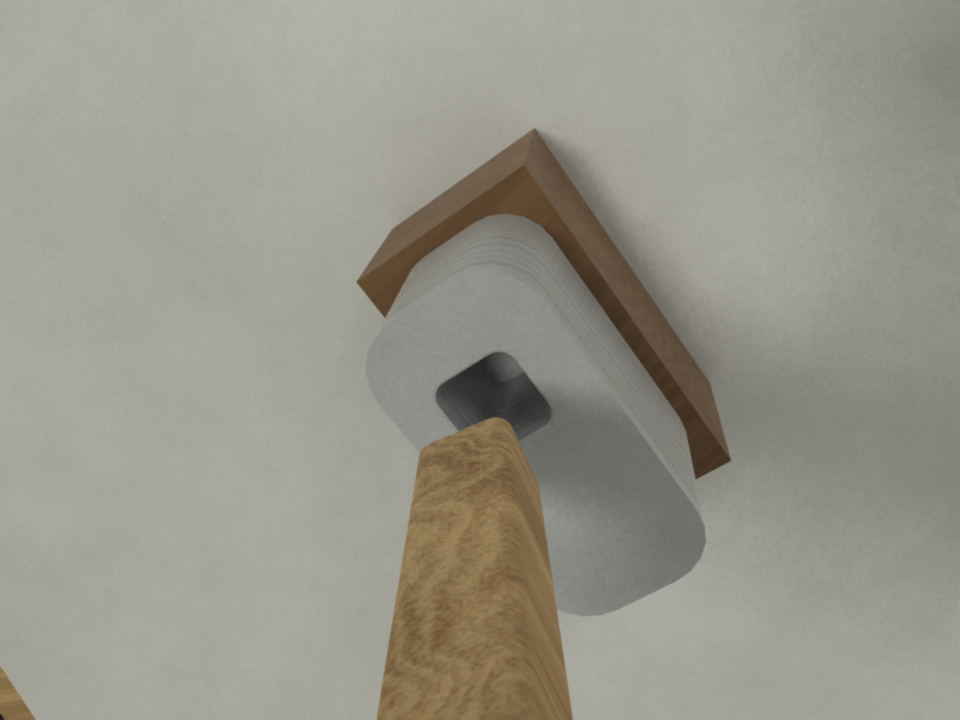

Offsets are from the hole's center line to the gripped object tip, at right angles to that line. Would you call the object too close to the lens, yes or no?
No
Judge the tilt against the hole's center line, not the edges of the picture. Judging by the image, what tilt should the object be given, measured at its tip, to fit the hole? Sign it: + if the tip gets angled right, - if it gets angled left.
5°
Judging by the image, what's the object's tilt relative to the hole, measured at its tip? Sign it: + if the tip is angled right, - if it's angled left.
-5°
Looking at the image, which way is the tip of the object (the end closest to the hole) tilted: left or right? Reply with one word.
left
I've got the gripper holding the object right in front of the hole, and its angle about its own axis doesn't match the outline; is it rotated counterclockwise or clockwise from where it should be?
It's rotated 12° clockwise from where it should be.
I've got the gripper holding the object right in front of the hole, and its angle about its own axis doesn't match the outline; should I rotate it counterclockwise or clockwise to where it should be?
Rotate it 12° counterclockwise.
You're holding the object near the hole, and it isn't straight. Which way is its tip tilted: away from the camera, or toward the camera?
away
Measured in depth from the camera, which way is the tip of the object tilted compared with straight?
Away from the camera
